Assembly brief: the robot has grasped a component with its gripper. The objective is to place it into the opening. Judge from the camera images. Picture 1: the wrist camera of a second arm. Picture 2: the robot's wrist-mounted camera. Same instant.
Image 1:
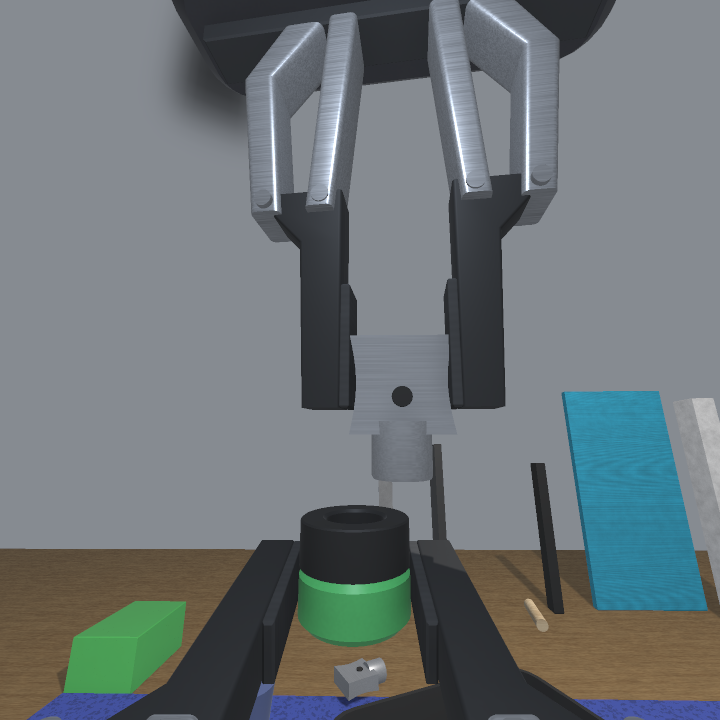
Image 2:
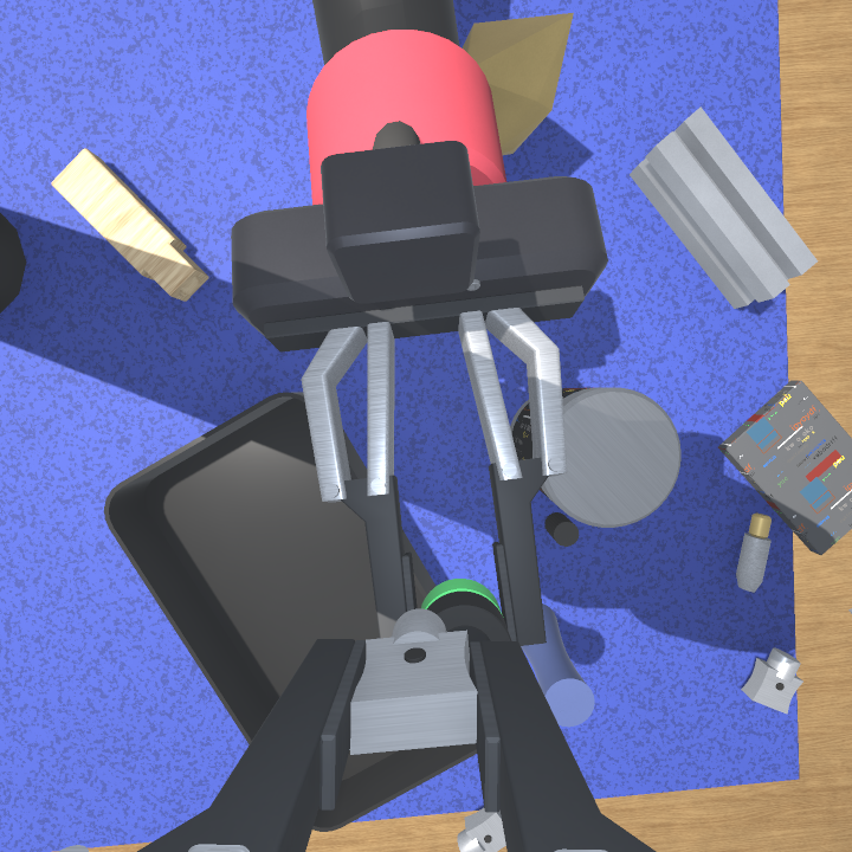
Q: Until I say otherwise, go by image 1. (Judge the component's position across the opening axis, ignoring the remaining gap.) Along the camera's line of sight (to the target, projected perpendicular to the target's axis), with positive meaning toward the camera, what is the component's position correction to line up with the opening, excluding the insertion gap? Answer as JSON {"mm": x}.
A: {"mm": -12}
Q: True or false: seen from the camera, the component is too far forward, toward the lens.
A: True
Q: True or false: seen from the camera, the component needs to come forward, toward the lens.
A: False
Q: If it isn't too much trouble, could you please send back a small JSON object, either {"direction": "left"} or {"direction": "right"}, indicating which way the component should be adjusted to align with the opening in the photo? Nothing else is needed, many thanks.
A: {"direction": "left"}
